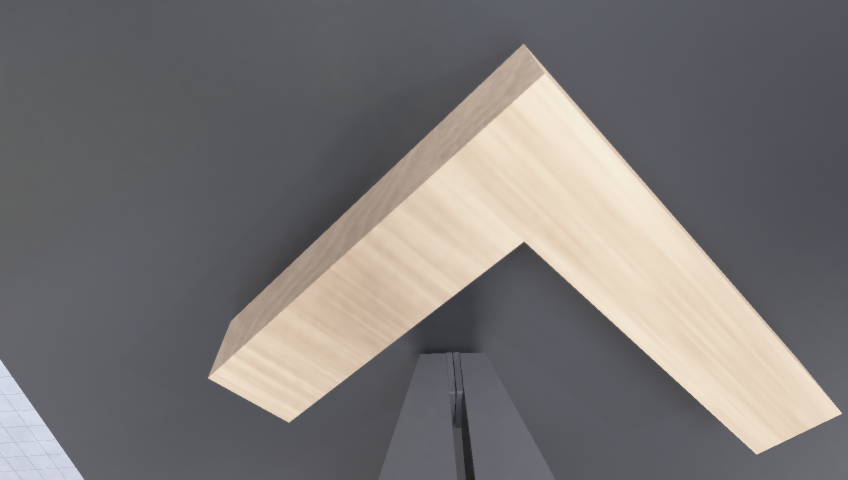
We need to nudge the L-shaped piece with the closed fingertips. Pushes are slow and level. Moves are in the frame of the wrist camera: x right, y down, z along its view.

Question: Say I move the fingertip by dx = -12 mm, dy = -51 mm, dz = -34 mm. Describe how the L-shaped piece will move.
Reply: It slides, and turns clockwise by about 30° (seen from above).

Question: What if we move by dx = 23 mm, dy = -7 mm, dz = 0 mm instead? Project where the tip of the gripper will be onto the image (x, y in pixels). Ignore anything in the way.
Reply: (532, 344)

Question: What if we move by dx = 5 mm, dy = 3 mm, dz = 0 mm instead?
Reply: (470, 381)

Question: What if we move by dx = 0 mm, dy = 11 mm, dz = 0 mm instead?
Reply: (451, 409)

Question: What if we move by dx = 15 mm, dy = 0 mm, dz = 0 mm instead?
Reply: (504, 369)

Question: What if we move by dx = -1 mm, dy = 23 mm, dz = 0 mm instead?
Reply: (446, 452)
